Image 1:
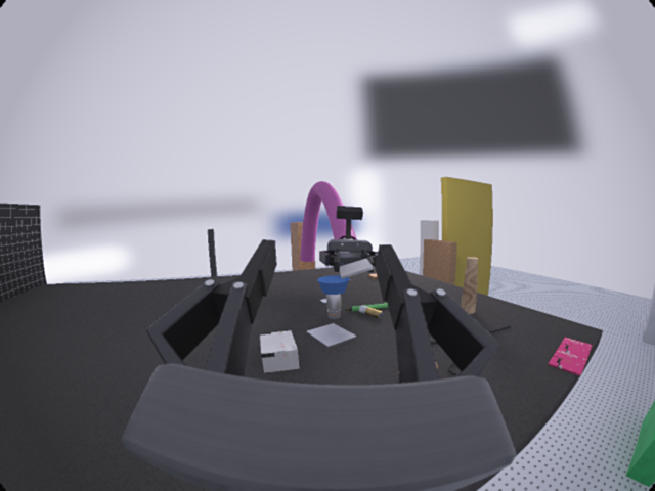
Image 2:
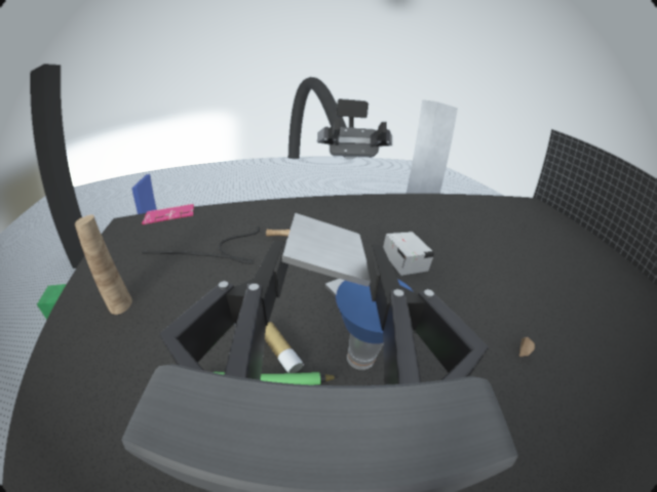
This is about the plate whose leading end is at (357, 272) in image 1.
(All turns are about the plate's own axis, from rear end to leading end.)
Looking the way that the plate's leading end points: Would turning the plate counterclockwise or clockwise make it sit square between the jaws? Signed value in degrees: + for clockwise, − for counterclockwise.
-18
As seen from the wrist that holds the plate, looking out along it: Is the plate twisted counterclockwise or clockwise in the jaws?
Clockwise
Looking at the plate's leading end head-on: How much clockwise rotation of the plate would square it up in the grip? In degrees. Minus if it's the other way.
18
